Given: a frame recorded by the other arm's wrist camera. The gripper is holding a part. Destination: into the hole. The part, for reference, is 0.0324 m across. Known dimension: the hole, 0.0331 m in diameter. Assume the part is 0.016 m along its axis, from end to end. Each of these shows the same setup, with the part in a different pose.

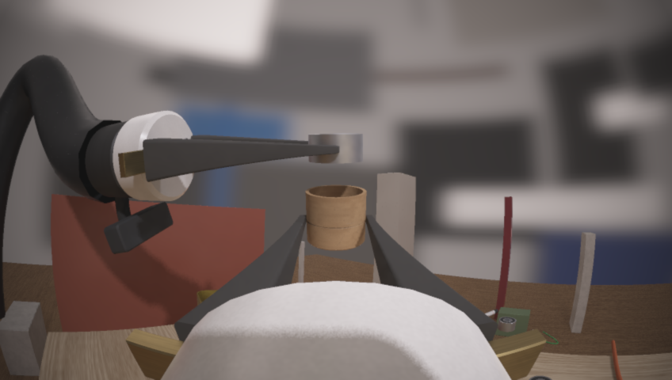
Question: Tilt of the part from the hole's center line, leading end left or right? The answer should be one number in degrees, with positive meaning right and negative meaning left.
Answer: 1

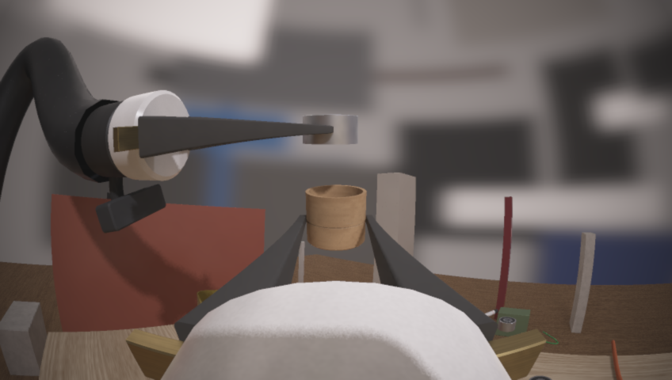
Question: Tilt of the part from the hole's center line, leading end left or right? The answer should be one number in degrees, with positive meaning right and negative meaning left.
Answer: 0

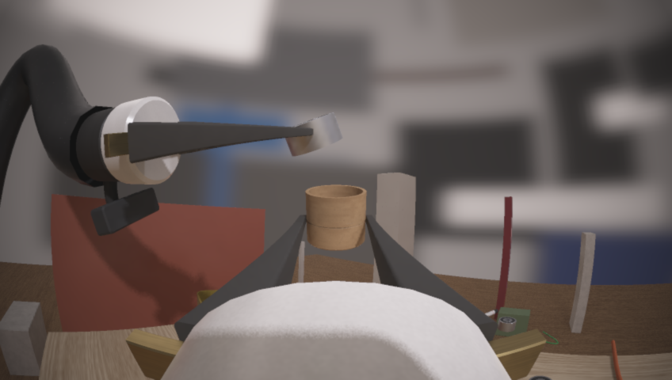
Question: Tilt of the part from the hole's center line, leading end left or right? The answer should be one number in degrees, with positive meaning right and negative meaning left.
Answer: 19

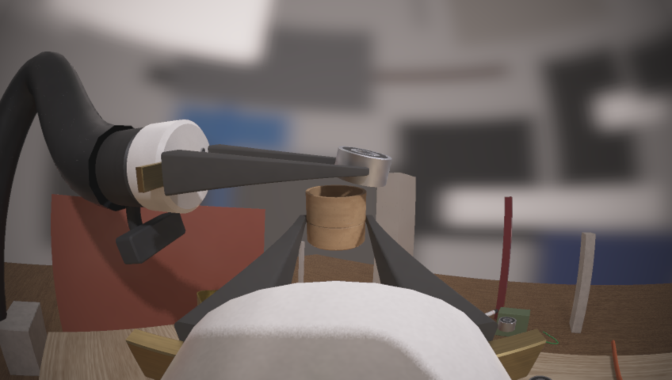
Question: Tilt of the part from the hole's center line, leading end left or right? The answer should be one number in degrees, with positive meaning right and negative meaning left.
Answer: -11

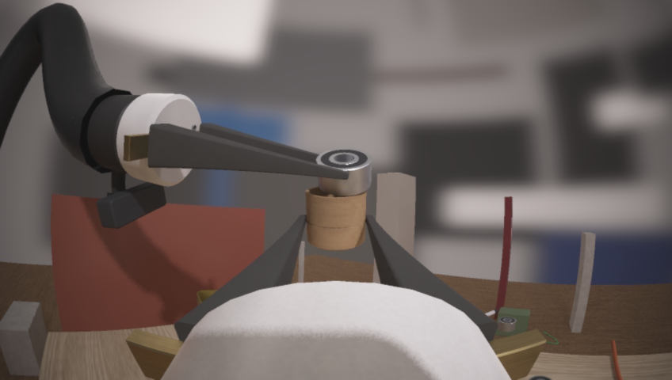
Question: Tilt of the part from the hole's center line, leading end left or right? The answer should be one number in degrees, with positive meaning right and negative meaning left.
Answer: 1

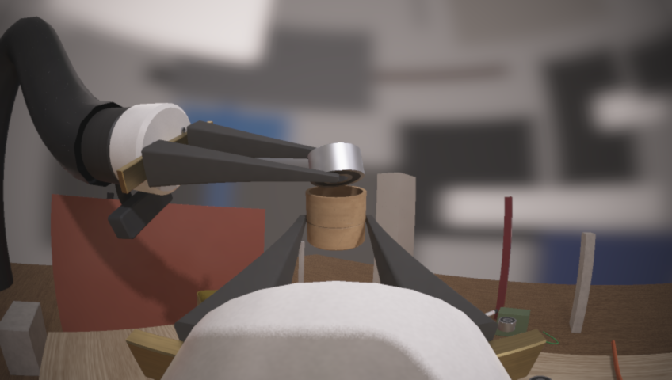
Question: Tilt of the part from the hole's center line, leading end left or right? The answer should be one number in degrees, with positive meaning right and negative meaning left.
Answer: 7

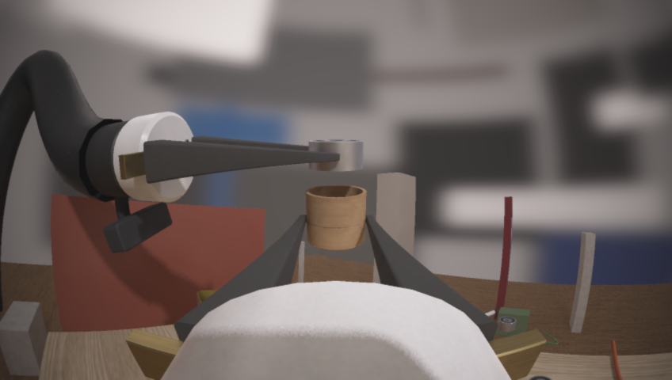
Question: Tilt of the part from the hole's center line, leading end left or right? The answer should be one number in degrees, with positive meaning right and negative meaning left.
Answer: 0
